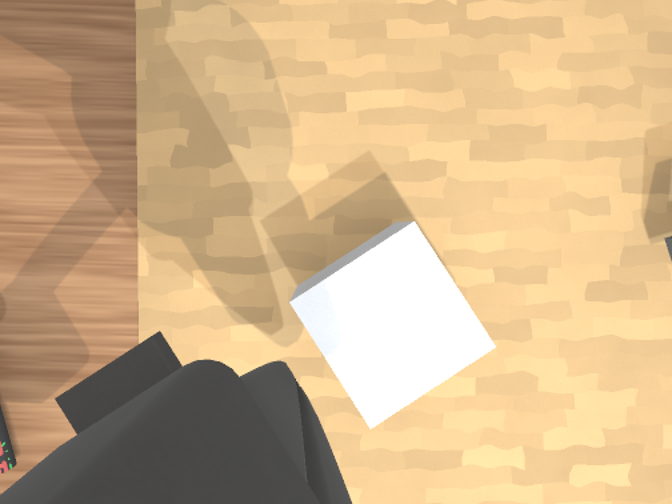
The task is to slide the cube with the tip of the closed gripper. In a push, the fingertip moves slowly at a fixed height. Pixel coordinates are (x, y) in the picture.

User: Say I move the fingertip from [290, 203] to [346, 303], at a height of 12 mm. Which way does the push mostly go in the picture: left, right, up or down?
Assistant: down

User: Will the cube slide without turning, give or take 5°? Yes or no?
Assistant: No
